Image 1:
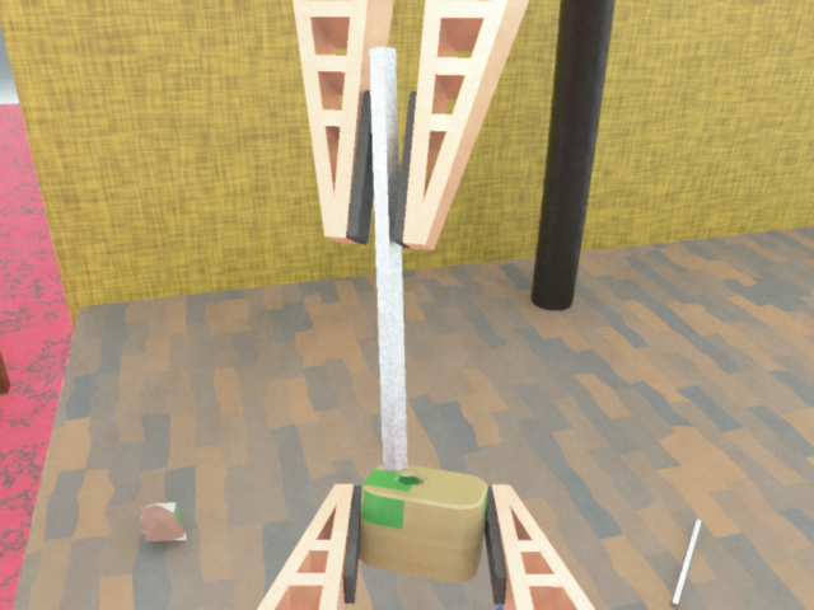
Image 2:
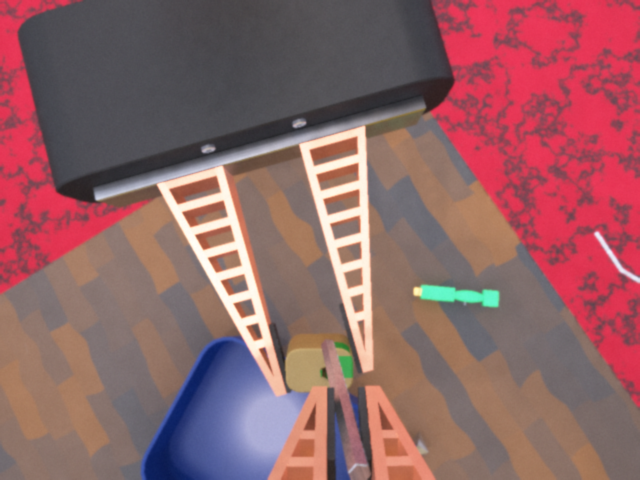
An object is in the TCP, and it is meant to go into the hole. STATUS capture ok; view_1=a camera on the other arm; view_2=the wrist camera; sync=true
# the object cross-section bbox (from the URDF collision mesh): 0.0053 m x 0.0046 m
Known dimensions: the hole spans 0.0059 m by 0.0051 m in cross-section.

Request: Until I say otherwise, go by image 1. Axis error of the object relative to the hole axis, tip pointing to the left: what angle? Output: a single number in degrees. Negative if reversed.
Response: -5

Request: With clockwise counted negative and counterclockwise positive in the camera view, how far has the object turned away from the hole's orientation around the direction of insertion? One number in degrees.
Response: +19°

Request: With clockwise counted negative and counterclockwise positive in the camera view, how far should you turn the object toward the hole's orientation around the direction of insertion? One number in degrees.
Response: -19°

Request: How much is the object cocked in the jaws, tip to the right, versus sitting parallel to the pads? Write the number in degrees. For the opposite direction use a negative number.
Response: +5

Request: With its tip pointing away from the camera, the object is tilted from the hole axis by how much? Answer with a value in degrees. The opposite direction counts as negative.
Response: -1

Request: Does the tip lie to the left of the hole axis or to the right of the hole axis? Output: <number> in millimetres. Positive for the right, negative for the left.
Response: -3.2

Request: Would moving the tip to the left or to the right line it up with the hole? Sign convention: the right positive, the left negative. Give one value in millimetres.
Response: +3.2

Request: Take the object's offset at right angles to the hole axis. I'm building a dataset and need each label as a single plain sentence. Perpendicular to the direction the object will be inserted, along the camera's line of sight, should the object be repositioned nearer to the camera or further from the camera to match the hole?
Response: It should be repositioned further from the camera.
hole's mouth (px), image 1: (410, 478)
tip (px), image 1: (395, 467)
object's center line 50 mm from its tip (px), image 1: (386, 201)
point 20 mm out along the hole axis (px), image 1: (417, 386)
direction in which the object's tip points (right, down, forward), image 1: [0.03, 0.99, 0.14]
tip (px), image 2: (328, 345)
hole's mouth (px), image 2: (328, 373)
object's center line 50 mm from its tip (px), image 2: (345, 414)
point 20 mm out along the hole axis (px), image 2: (328, 398)
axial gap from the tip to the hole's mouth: 7.6 mm
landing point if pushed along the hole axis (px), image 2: (328, 337)
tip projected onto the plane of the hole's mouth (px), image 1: (392, 505)
